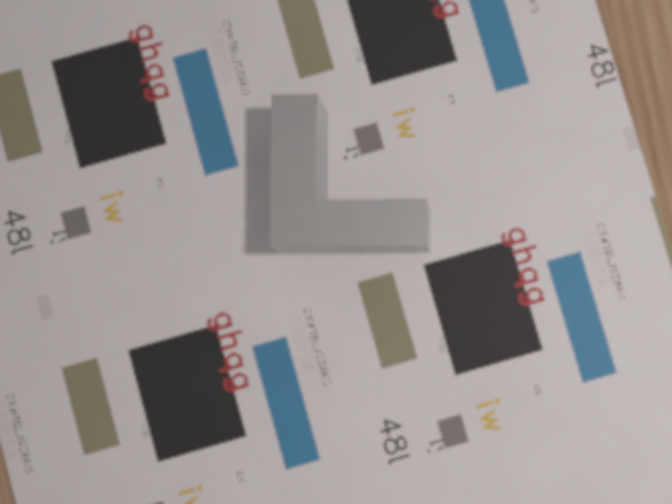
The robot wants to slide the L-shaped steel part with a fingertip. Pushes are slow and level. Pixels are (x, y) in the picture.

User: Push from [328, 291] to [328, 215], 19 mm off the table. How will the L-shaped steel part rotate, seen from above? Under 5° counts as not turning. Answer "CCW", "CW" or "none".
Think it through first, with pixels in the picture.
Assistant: In the picture, it goes mostly up.
The center of mass is at [331, 197].
The push's line passes through the center of mass.
Pushing up, through the center of mass, slides it with almost no turn.
Answer: none
